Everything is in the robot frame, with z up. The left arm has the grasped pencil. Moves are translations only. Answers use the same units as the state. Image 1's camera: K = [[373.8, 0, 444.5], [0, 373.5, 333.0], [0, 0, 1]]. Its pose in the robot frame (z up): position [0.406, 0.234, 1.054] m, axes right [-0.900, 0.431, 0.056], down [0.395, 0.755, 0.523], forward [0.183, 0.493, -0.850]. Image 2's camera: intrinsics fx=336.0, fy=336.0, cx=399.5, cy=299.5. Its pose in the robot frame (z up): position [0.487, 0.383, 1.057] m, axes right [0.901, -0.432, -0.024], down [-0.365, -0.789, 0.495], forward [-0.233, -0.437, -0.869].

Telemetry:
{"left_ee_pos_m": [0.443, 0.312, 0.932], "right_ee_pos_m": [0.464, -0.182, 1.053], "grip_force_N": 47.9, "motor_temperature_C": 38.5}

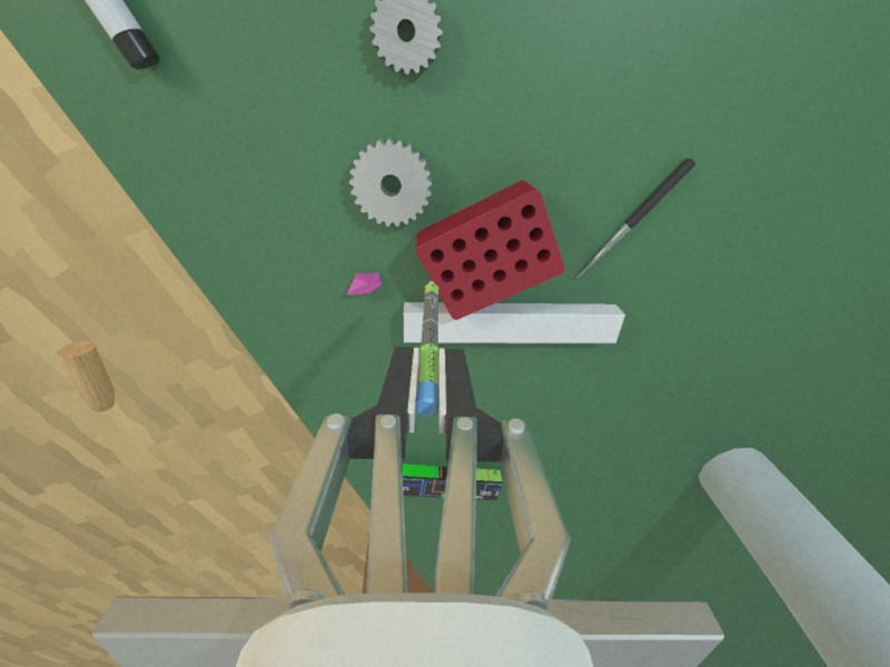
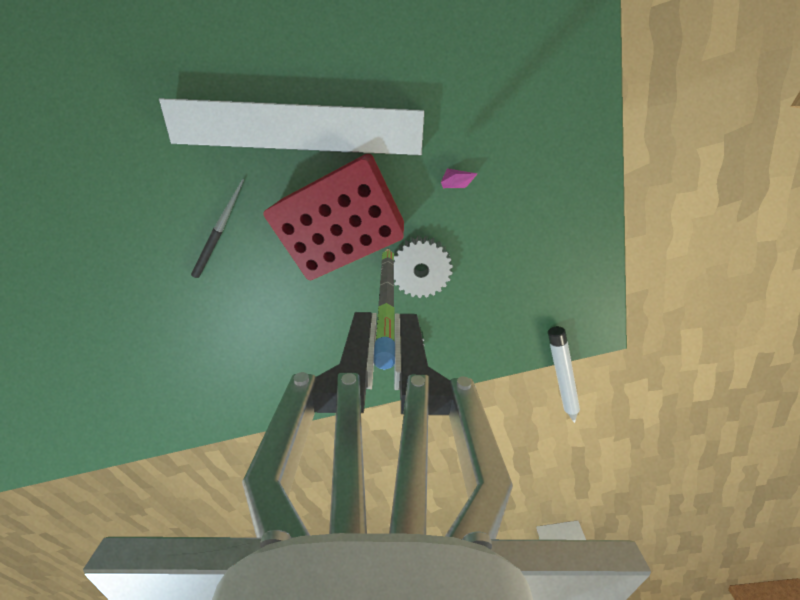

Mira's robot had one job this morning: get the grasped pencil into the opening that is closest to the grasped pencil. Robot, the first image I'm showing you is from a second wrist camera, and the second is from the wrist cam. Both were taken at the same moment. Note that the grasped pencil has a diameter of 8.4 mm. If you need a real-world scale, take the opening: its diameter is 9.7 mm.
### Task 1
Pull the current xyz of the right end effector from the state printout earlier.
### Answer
[0.464, -0.182, 1.053]

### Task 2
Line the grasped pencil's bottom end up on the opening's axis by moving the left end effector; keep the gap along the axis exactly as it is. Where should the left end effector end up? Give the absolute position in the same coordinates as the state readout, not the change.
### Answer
[0.438, 0.313, 0.932]
